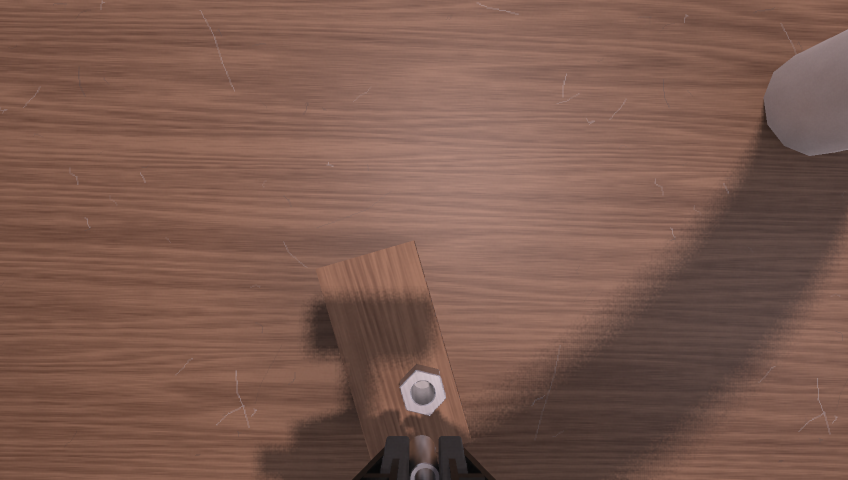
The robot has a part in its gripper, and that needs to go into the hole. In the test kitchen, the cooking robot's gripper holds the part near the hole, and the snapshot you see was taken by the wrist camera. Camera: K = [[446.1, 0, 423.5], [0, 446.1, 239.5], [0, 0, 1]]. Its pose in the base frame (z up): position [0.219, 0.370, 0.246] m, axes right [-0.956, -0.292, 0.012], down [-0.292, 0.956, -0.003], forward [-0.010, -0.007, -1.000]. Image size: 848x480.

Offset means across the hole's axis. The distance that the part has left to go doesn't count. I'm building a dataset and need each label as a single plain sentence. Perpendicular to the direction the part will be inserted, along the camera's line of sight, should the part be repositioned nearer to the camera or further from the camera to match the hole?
It should be repositioned nearer to the camera.
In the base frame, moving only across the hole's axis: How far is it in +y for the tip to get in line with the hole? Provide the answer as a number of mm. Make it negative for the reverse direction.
-9.6
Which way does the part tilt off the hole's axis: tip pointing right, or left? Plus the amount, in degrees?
Left, 3°
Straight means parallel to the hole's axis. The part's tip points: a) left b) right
a
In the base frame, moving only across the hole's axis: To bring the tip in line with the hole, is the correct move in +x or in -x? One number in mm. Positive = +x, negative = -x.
2.2
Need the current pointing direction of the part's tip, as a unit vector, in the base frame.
[0.04, 0.02, -1.00]
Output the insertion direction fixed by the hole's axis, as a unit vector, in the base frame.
[0.00, 0.00, -1.00]
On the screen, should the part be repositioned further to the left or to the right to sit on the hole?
It should be repositioned further to the right.
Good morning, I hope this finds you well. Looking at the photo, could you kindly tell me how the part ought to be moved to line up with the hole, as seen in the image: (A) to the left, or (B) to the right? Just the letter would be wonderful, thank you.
B
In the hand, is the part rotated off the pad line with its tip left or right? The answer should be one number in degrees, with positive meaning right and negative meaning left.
-3
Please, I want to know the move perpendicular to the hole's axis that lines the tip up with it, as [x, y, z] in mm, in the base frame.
[2.2, -9.6, 0.0]
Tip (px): [421, 448]
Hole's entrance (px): [422, 393]
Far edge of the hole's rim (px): [423, 405]
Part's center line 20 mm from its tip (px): [424, 477]
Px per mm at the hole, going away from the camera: 2.4
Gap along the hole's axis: 28.7 mm
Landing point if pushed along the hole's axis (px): [421, 416]
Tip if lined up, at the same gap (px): [423, 420]
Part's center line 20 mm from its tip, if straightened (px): [422, 478]
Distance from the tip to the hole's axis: 9.9 mm
